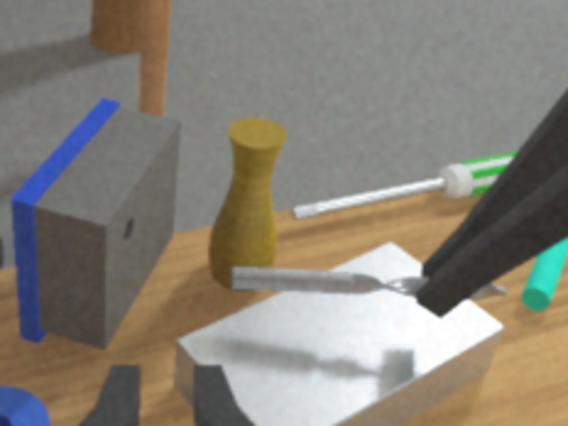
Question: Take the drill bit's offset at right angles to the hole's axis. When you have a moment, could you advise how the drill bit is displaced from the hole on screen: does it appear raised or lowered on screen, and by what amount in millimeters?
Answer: Lowered, 5.3 mm

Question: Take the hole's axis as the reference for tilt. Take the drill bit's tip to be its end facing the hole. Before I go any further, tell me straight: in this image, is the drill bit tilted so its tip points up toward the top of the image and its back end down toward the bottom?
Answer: No

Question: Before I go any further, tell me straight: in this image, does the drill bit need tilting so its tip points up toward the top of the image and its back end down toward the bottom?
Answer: Yes

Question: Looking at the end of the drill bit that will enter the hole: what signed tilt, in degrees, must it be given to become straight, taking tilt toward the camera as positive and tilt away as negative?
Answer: -9°
